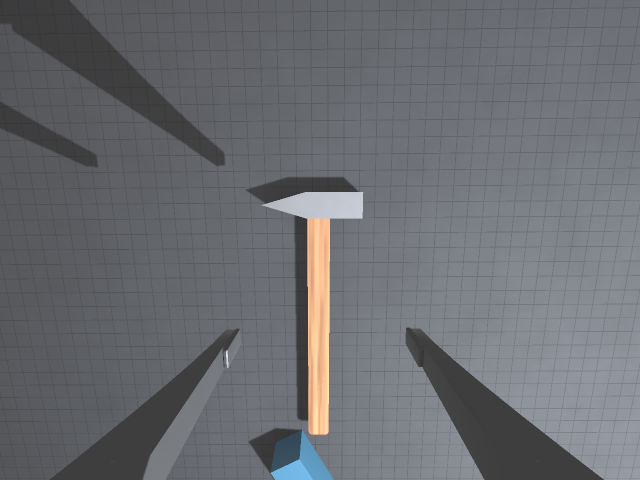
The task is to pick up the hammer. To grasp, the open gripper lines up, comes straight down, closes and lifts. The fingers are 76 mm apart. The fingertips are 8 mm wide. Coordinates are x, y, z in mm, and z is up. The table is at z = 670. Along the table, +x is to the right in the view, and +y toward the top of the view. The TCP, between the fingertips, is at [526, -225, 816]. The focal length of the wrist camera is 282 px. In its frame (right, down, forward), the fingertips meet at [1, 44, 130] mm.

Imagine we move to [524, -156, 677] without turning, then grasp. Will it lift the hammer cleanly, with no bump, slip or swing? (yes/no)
no

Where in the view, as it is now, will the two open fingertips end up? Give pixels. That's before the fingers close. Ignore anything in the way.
[278, 189] and [361, 188]
